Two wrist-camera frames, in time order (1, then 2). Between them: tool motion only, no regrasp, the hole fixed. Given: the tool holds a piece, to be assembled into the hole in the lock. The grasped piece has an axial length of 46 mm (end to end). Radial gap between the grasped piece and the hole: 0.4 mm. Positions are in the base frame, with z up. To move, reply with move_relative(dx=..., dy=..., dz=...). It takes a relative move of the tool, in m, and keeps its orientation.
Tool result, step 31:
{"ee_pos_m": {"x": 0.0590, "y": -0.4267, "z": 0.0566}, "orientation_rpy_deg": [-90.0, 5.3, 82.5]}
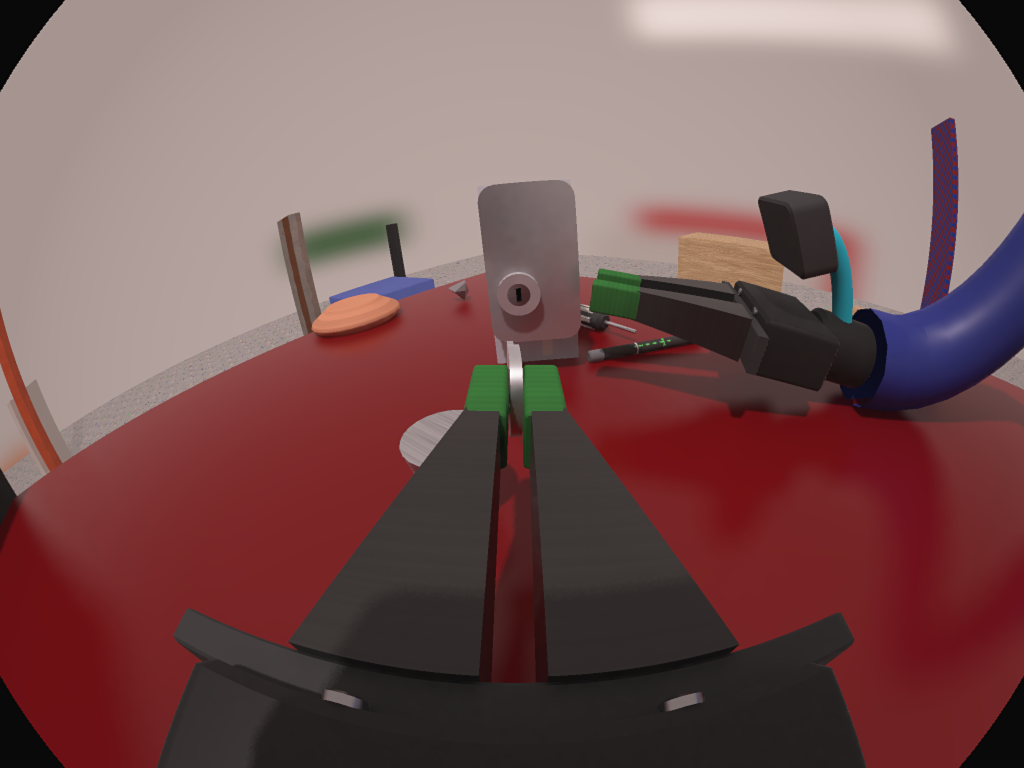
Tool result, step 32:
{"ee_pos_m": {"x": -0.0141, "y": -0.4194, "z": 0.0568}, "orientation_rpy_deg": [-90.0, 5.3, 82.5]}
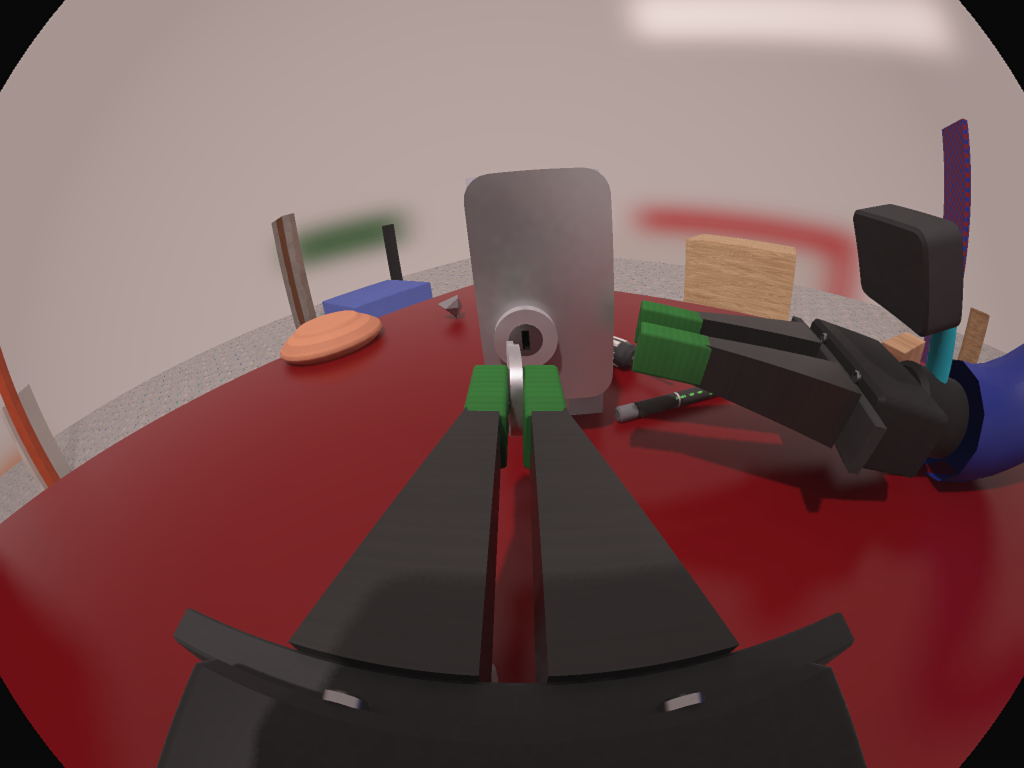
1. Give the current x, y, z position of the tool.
{"x": -0.0141, "y": -0.4194, "z": 0.0568}
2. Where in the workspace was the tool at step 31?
{"x": 0.0590, "y": -0.4267, "z": 0.0566}
